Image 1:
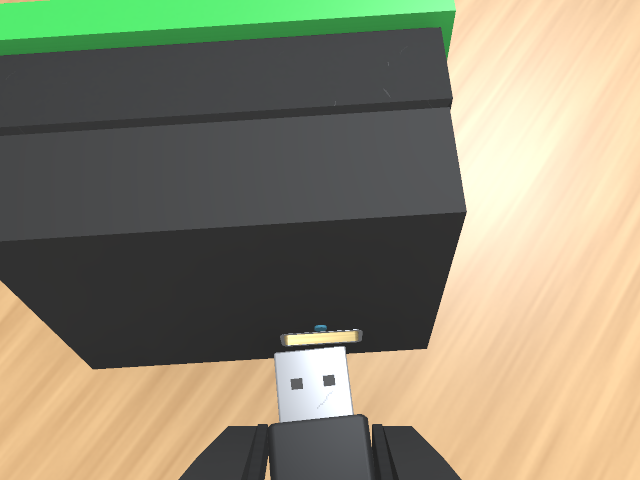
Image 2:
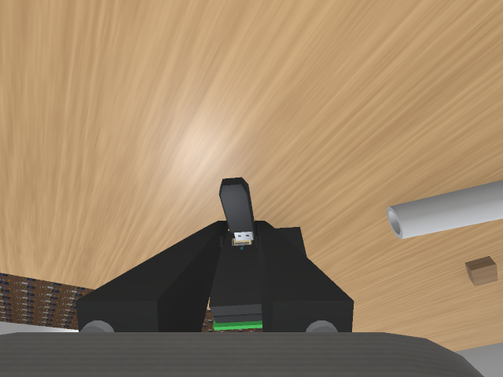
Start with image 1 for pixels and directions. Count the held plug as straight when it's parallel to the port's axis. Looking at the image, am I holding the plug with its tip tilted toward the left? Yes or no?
Yes
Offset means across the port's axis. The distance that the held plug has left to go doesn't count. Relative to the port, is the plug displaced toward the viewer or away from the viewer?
Away from the viewer
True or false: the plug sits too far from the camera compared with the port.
True
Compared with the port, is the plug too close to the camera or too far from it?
Too far
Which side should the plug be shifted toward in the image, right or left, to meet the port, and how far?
Right, 2.1 mm
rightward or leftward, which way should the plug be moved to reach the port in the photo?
rightward
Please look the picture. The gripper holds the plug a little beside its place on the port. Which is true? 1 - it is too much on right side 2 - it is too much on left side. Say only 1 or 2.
2
